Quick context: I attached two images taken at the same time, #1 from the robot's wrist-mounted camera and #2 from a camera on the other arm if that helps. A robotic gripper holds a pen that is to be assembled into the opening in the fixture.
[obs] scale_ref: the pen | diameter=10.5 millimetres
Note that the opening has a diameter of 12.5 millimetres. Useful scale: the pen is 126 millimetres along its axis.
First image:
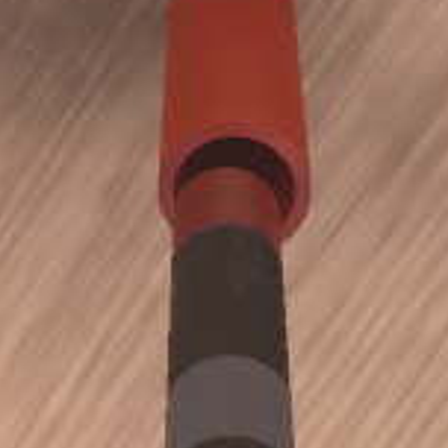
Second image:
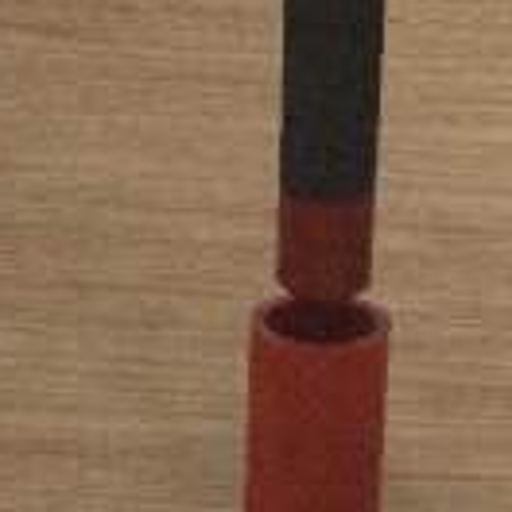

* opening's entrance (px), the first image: (234, 191)
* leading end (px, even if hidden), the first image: (226, 209)
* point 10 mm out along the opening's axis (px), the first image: (235, 240)
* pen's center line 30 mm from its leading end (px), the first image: (228, 379)
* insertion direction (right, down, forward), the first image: [-0.02, -0.32, 0.95]
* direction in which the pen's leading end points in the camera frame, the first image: [-0.03, -0.31, 0.95]
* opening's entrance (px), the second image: (320, 320)
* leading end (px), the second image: (323, 287)
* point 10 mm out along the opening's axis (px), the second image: (324, 237)
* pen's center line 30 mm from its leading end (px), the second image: (333, 21)
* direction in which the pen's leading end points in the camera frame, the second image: [-0.02, 0.86, 0.52]
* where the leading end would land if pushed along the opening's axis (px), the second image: (321, 324)
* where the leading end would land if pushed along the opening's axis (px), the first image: (225, 188)
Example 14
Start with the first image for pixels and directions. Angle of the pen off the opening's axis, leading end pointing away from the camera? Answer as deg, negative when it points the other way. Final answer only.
0
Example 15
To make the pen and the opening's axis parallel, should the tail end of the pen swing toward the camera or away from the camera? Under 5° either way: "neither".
neither
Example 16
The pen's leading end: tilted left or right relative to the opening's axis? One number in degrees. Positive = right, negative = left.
0
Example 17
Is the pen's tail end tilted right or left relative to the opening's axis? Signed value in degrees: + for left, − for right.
0
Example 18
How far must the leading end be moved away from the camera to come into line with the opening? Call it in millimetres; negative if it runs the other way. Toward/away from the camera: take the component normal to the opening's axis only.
0.3
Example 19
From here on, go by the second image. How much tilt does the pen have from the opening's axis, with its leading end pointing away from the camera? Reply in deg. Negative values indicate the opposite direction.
0
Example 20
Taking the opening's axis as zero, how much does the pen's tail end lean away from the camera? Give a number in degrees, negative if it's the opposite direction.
0
